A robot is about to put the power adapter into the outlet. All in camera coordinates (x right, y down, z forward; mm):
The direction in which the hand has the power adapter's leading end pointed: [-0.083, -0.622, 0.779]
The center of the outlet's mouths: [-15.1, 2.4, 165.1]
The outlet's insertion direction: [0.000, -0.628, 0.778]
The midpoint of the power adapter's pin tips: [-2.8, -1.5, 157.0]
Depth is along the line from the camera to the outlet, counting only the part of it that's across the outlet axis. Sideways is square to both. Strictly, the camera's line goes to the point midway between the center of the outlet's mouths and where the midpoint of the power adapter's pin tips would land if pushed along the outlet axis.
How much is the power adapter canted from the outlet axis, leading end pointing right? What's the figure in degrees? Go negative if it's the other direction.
-5
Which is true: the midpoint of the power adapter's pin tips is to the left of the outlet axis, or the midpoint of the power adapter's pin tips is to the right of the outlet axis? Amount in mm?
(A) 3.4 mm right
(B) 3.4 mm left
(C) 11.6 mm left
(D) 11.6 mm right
D
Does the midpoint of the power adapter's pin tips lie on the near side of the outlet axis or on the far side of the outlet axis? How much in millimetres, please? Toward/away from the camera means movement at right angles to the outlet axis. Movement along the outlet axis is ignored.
9.2 mm to the near side
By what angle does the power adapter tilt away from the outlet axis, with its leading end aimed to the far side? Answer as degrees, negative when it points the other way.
1
